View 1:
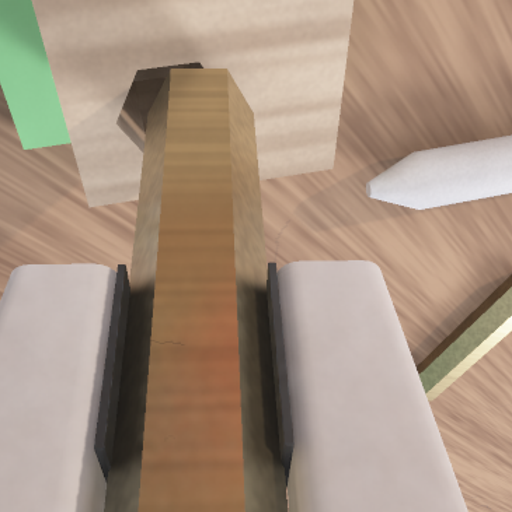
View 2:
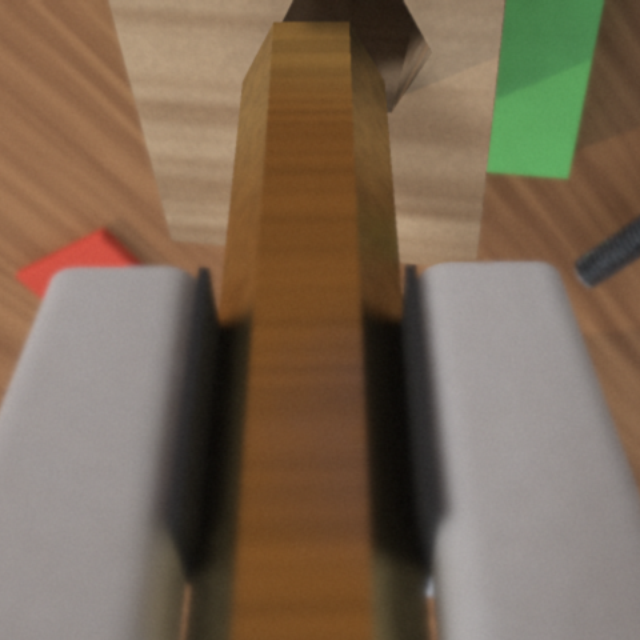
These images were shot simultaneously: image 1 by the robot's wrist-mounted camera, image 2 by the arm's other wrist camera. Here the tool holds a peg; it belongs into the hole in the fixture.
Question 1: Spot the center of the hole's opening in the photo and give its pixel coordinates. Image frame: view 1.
[174, 115]

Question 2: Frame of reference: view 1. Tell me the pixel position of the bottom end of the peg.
[201, 111]

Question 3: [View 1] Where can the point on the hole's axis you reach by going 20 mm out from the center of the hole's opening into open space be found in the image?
[203, 216]

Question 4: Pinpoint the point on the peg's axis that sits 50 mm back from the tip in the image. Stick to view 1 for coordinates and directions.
[196, 483]

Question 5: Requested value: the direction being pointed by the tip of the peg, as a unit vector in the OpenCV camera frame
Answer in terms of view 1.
[-0.04, -0.79, 0.62]

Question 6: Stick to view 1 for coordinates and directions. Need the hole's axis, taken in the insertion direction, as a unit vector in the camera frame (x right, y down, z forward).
[-0.23, -0.78, 0.59]

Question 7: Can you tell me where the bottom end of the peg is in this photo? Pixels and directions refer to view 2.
[313, 78]

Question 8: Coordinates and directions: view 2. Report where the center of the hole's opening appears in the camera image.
[351, 47]

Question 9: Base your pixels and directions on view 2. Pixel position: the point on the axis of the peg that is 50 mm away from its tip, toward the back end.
[308, 587]

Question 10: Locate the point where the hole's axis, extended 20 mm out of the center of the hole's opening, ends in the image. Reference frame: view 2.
[307, 180]

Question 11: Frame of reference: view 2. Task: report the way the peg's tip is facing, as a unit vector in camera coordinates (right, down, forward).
[-0.04, -0.79, 0.62]

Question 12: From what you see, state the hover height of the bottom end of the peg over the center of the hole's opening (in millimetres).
3 mm

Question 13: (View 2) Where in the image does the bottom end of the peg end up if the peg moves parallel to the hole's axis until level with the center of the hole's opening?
[319, 62]

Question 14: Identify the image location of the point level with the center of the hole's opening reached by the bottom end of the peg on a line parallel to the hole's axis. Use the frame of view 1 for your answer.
[197, 99]

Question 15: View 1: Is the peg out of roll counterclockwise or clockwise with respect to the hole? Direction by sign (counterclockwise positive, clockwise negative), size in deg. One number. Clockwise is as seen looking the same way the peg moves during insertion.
-2

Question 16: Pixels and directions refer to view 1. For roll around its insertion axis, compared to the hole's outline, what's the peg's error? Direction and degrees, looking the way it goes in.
Clockwise 2°

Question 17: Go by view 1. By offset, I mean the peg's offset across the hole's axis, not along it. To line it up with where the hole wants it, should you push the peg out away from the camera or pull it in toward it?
Push out

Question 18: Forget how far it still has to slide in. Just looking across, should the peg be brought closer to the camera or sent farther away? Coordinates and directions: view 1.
farther away

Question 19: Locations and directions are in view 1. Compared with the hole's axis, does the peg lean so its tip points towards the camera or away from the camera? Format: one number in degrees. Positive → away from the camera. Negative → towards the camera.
3

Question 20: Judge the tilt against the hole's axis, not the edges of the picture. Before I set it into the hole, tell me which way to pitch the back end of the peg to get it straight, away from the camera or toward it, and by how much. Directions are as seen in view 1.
Away from the camera by 3°

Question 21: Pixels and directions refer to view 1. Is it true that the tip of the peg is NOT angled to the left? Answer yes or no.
yes
